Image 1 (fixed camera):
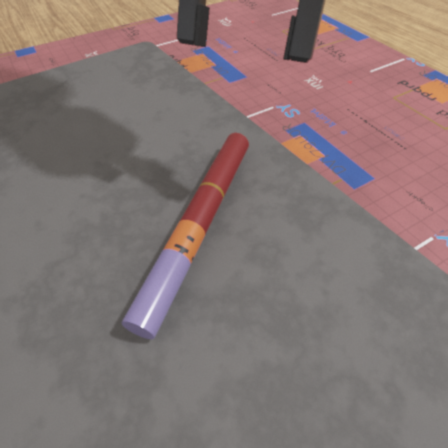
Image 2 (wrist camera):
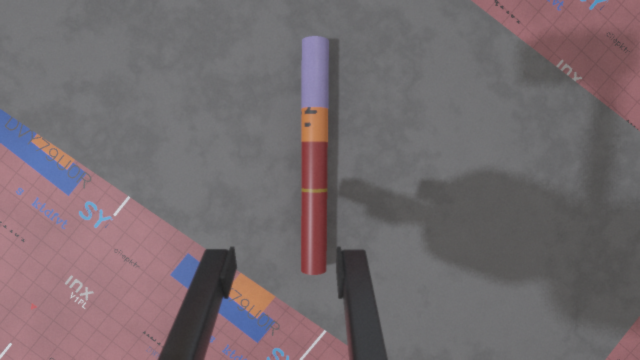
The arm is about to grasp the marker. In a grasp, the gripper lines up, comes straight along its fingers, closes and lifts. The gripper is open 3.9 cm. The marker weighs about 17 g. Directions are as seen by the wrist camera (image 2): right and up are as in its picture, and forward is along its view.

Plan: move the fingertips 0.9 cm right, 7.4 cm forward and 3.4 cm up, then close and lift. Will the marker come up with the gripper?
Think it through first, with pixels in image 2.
Open fingertips: (281, 172) and (345, 172)
Their height above the table: 0.8 cm
Way in: clear.
The fingers overlap it by 1.1 cm from their tips.
Width at the pads: 1.5 cm
Once gripped, the pads press on it head-on.
Weight: about 17 g
Center of mass: (314, 157)
The pads can hold that.
Answer: Yes
